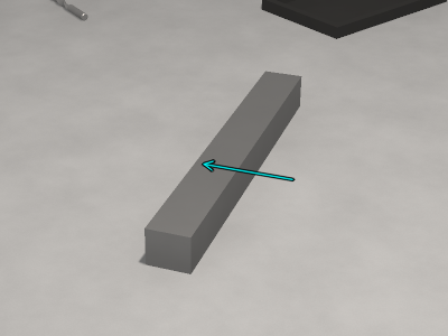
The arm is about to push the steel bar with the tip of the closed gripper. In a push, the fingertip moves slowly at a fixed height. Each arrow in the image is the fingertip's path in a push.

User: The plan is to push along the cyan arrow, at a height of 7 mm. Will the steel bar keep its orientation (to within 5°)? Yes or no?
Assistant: No
